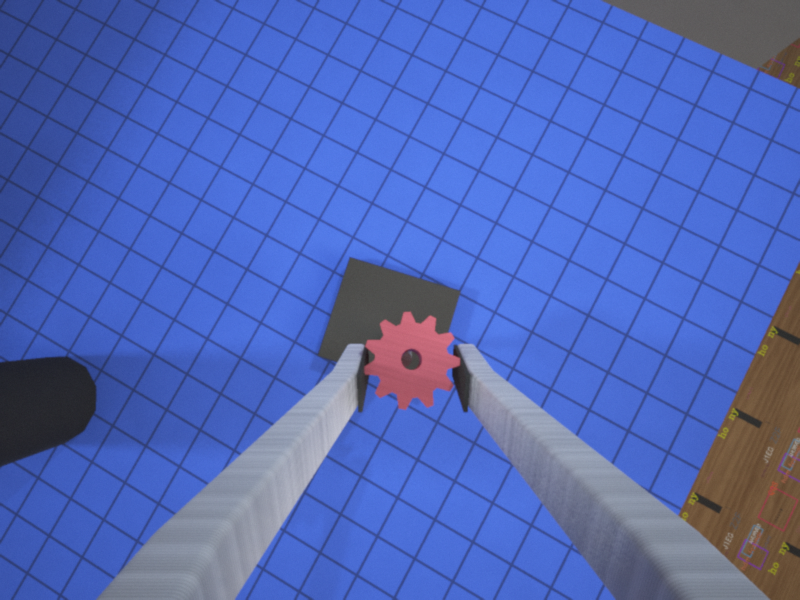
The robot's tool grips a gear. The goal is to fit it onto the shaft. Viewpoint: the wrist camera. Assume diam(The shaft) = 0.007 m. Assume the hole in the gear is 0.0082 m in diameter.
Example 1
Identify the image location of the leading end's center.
(410, 360)
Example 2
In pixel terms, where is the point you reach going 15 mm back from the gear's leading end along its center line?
(411, 359)
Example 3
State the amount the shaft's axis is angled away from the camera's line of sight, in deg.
7°
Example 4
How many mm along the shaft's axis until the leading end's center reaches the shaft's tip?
Can't tell exactly from nearly end-on: probably 0 to 10 mm. A side view would settle it.
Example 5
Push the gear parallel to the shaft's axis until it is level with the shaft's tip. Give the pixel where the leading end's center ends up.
(410, 359)
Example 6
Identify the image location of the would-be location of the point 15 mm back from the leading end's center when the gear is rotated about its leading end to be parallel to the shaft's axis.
(410, 365)
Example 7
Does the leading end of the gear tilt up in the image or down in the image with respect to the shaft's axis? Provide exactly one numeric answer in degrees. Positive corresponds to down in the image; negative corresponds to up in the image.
+9
